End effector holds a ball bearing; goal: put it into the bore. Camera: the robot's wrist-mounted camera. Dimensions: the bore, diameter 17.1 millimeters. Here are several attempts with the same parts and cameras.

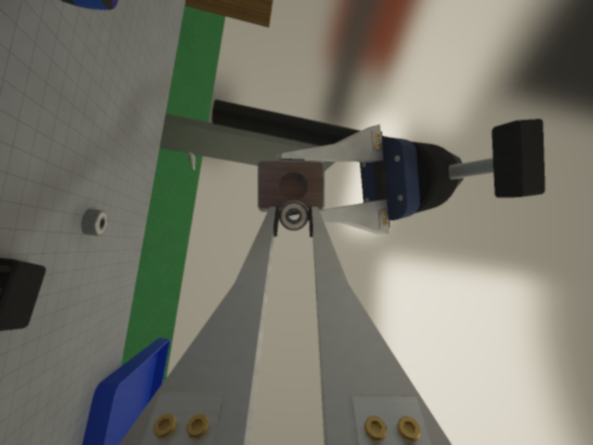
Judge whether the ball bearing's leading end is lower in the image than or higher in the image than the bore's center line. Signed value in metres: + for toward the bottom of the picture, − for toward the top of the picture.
0.017
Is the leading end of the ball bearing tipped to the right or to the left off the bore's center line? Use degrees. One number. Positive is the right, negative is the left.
6
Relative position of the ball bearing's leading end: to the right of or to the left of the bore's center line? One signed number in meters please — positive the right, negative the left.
0.000
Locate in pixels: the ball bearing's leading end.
(294, 214)
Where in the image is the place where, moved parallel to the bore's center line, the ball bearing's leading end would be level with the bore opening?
(293, 214)
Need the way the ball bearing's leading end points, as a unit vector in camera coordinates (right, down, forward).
[0.01, -0.17, 0.99]
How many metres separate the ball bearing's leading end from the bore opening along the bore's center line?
Can't tell exactly from nearly end-on: probably 0.000 to 0.013 m. A look from the side would settle it.

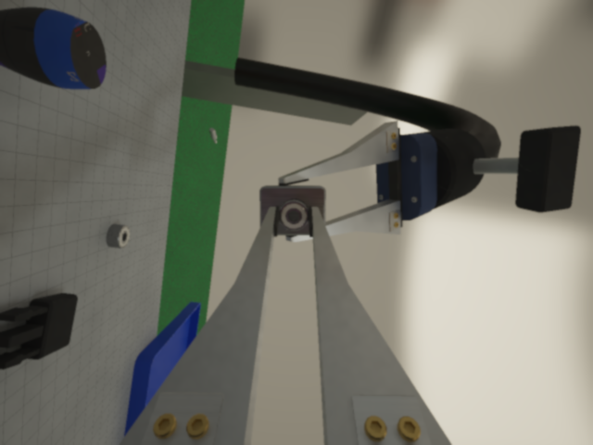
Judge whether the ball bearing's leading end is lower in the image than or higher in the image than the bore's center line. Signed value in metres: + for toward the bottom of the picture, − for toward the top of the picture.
0.000
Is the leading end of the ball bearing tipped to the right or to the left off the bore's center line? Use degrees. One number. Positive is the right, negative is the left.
0
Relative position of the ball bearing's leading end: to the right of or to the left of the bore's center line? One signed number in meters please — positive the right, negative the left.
0.000
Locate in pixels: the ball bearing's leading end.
(294, 214)
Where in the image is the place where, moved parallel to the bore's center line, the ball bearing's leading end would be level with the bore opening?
(294, 212)
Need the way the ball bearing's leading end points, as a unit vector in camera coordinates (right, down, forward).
[0.01, -0.17, 0.99]
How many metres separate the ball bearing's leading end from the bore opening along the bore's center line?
Can't tell exactly from nearly end-on: probably 0.000 to 0.018 m. A look from the side would settle it.

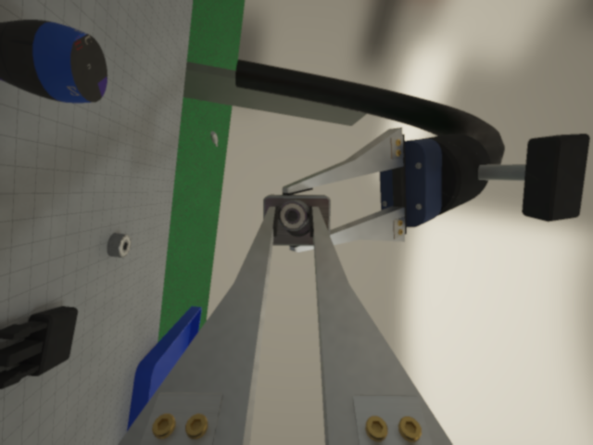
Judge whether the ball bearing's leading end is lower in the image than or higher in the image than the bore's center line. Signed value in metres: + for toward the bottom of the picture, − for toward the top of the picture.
-0.006
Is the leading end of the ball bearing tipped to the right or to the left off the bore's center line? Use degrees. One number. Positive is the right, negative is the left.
13
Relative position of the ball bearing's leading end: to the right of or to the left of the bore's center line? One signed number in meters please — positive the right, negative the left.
-0.002
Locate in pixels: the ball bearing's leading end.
(295, 214)
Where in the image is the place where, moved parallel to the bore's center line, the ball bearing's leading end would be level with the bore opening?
(295, 213)
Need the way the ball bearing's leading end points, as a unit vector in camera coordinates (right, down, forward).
[0.23, -0.15, 0.96]
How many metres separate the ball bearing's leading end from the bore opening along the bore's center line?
Can't tell exactly from nearly end-on: probably 0.000 to 0.013 m. A look from the side would settle it.

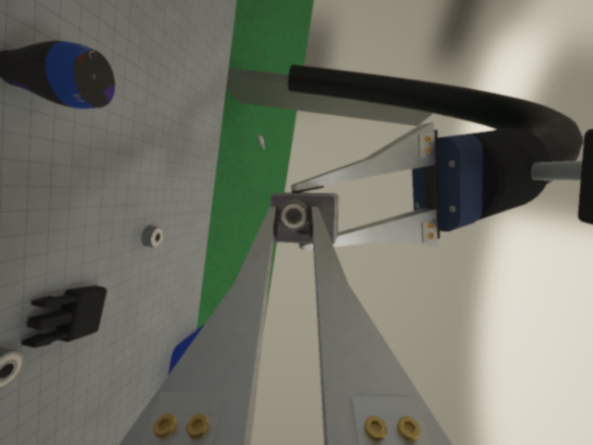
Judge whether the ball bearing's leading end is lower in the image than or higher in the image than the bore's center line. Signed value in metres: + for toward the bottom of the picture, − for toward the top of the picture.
-0.004
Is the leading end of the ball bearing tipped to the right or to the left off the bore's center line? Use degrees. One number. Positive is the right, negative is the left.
-11
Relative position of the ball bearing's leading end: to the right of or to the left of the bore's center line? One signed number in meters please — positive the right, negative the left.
-0.005
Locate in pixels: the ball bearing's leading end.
(294, 214)
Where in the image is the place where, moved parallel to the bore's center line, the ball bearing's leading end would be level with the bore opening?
(296, 213)
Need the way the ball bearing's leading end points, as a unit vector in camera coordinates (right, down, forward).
[0.02, -0.17, 0.99]
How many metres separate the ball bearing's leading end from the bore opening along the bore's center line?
Can't tell exactly from nearly end-on: probably 0.000 to 0.015 m. A look from the side would settle it.

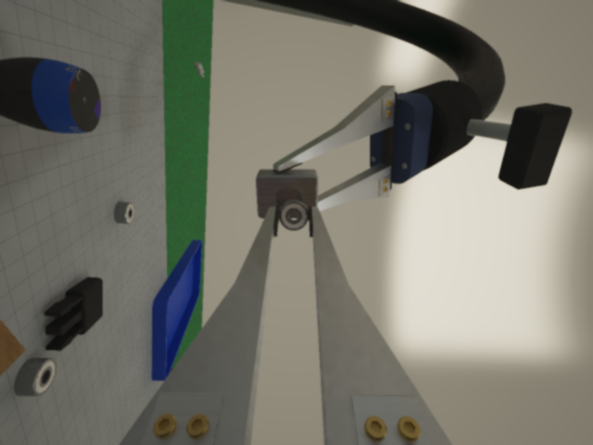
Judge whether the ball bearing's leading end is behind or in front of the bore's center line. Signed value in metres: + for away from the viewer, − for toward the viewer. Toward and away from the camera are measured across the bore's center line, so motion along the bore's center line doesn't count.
0.000
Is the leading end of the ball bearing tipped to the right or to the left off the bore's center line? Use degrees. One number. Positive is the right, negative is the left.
1
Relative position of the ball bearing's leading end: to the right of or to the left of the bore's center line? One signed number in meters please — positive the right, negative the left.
0.003
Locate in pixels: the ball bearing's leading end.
(294, 214)
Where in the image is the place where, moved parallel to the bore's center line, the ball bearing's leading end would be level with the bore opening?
(293, 199)
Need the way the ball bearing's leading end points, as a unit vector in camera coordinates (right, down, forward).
[0.01, -0.17, 0.99]
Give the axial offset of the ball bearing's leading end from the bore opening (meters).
0.025 m

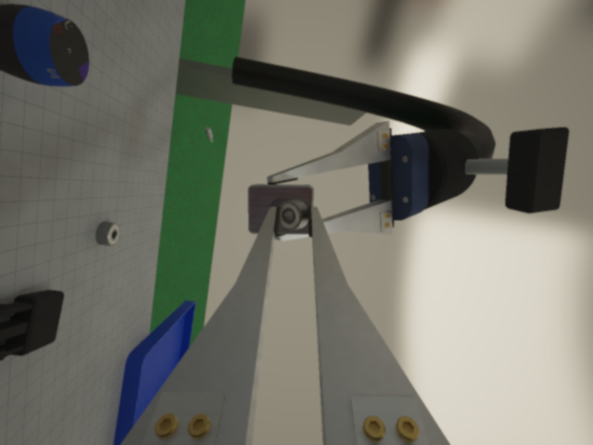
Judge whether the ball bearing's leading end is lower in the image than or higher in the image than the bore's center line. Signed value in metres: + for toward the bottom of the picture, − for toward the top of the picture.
0.001
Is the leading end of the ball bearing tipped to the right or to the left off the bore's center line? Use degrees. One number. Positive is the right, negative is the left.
33
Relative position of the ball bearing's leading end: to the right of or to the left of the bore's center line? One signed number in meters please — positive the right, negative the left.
0.009
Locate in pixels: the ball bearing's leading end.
(296, 214)
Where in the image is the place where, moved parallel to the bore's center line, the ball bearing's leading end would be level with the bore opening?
(296, 212)
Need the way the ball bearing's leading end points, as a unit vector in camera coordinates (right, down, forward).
[0.55, -0.15, 0.82]
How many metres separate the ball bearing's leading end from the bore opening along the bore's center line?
Can't tell exactly from nearly end-on: probably 0.000 to 0.019 m. A look from the side would settle it.

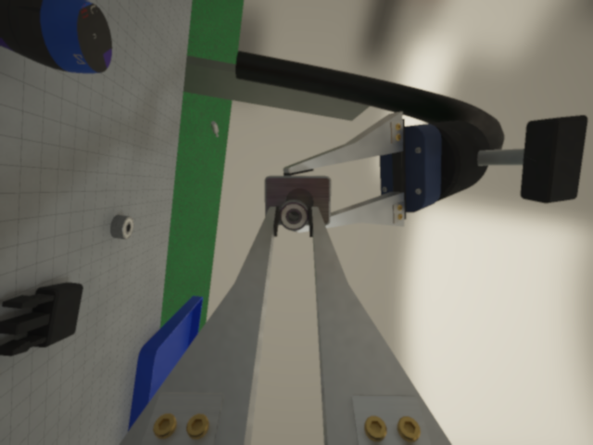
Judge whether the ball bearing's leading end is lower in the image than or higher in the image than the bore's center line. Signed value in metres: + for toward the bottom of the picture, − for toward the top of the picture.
0.006
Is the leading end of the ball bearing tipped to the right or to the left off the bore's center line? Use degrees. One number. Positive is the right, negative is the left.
0
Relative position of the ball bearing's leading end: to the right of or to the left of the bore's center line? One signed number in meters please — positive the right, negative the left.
-0.003
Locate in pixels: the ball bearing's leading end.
(294, 213)
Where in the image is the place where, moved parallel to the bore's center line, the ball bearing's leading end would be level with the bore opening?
(294, 211)
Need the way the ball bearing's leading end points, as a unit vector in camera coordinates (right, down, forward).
[0.01, -0.22, 0.98]
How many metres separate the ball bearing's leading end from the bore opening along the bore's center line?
Can't tell exactly from nearly end-on: probably 0.000 to 0.018 m. A look from the side would settle it.

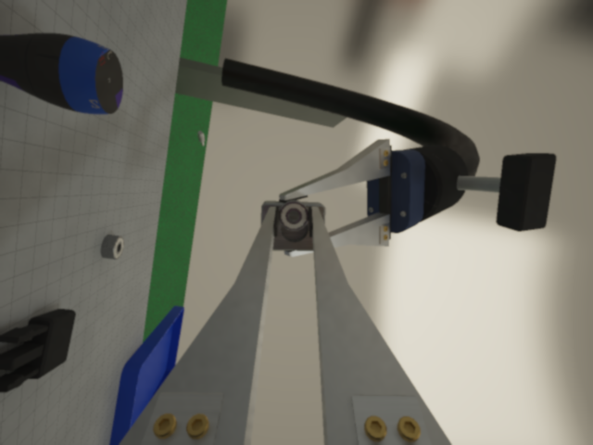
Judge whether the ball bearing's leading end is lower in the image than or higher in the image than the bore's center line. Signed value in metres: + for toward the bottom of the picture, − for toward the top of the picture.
-0.011
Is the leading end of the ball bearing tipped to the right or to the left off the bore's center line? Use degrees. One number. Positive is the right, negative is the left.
4
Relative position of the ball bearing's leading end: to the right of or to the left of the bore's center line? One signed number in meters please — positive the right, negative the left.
-0.001
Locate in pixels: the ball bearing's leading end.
(294, 214)
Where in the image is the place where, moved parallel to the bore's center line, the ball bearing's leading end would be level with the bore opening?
(293, 211)
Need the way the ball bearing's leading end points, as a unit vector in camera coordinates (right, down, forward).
[0.01, -0.17, 0.99]
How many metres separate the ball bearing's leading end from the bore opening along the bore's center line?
Can't tell exactly from nearly end-on: probably 0.002 to 0.021 m. A look from the side would settle it.
